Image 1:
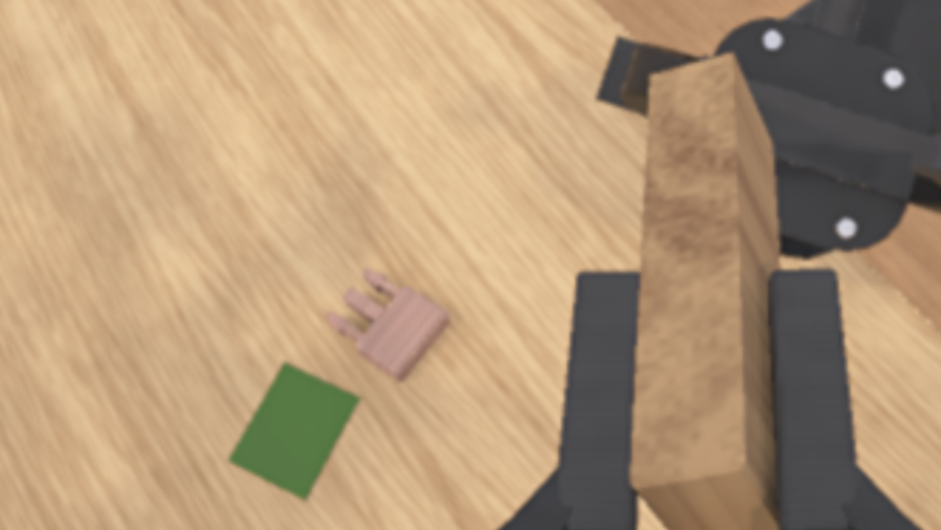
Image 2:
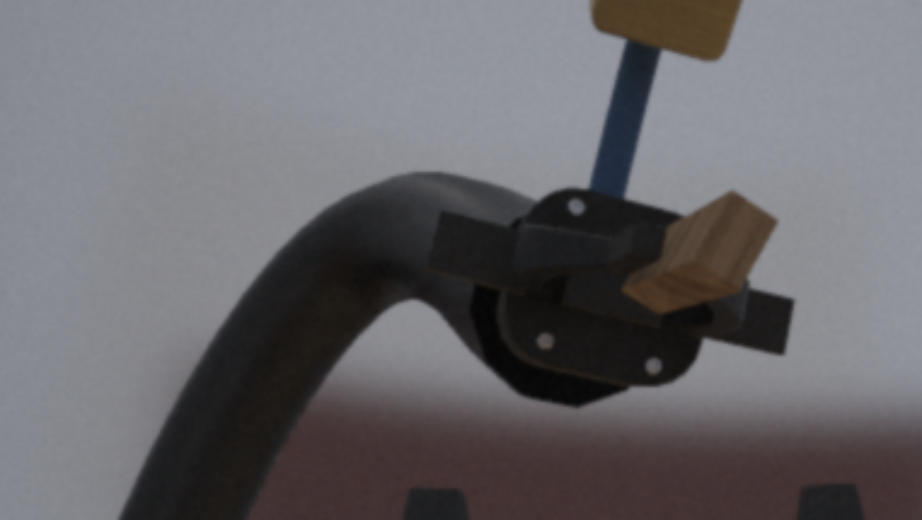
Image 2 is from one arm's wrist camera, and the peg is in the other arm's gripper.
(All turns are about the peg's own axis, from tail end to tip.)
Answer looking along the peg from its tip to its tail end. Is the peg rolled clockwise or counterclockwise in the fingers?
clockwise

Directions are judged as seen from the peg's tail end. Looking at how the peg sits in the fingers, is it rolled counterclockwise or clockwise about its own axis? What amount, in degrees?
18.7° counterclockwise

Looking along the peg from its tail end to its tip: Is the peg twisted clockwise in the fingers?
no

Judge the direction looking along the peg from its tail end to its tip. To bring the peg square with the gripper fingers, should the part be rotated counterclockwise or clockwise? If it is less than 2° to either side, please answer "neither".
clockwise
